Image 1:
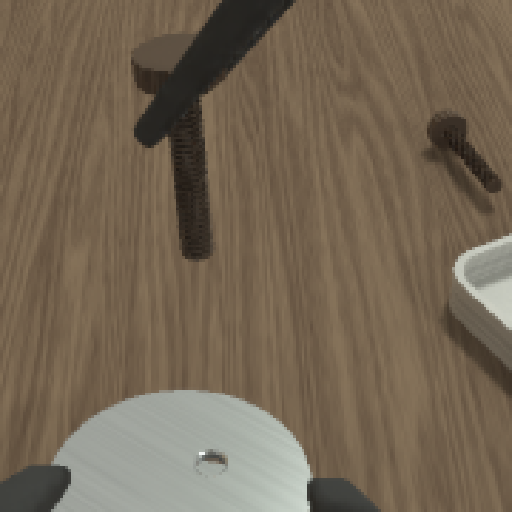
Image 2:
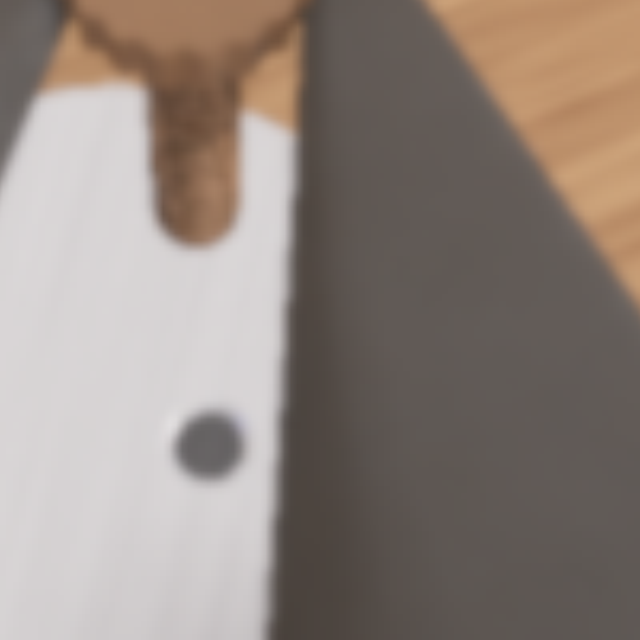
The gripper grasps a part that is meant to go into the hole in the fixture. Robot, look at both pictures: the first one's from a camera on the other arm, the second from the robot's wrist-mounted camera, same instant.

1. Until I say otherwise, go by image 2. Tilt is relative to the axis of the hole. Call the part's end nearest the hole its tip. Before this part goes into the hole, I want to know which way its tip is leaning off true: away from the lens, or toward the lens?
Toward the lens

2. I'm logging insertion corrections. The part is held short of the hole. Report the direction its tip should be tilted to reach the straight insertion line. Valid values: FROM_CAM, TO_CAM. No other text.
FROM_CAM

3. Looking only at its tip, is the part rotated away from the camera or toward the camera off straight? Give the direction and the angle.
Toward the camera, 2°
